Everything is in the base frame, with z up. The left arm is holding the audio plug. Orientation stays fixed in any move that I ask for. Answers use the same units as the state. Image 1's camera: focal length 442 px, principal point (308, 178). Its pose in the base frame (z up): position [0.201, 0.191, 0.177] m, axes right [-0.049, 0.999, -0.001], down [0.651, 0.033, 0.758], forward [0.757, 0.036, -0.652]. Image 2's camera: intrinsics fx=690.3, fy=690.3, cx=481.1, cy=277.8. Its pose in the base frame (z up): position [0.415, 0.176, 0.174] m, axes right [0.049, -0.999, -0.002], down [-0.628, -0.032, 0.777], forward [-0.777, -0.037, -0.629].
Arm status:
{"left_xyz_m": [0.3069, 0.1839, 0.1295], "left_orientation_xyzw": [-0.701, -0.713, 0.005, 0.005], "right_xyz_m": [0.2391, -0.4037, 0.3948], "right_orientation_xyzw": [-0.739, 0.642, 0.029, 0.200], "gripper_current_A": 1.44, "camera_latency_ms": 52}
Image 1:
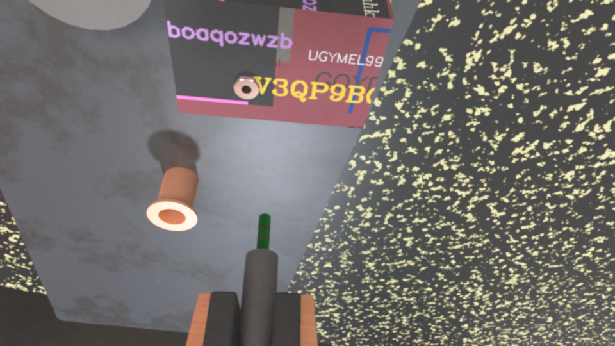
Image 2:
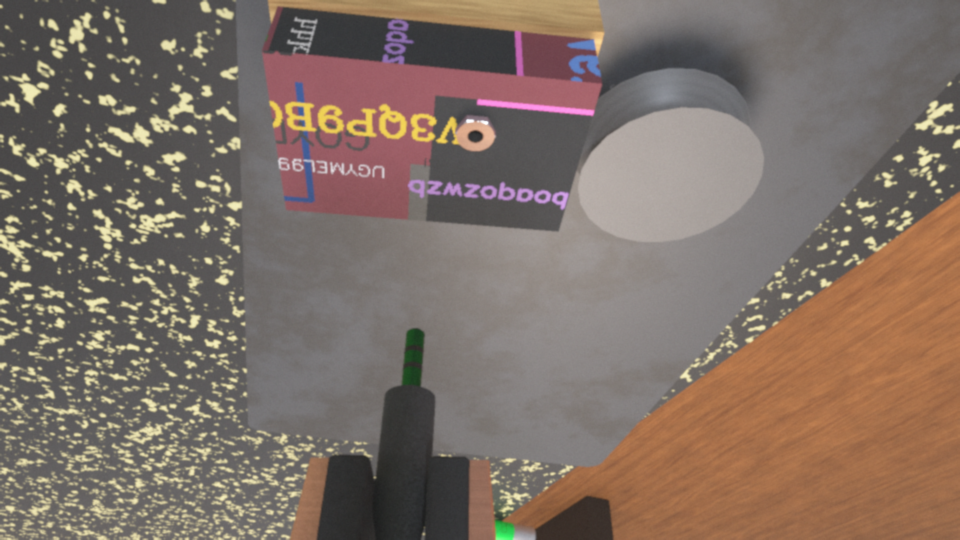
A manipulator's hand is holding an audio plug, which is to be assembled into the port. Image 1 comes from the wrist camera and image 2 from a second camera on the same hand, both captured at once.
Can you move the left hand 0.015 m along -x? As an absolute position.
[0.2919, 0.1839, 0.1295]
